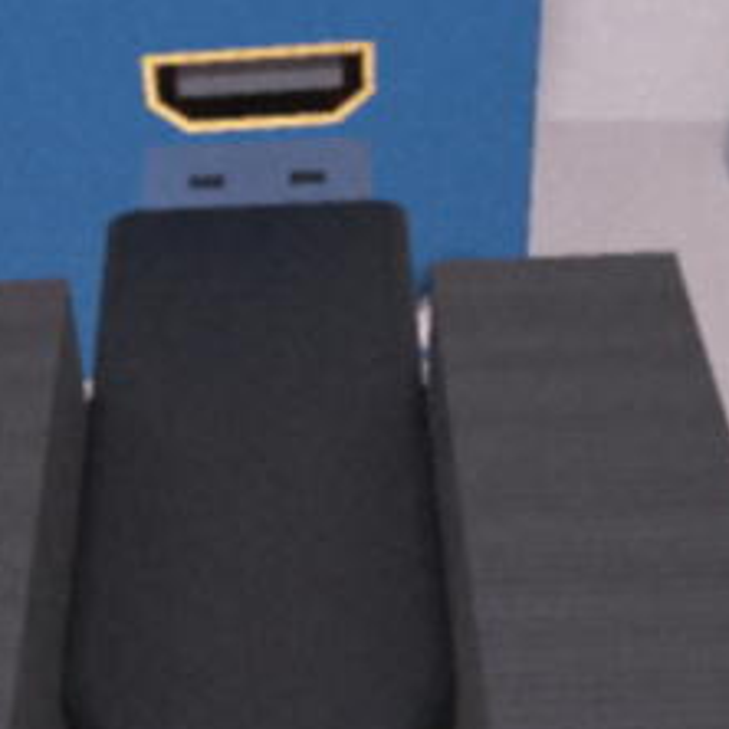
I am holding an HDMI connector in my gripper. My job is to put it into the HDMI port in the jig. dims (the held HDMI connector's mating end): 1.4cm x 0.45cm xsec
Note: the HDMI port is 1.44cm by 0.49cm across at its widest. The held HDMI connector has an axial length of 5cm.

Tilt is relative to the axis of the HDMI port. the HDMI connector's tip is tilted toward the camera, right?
yes
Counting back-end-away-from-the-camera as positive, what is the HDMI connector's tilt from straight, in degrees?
2 degrees
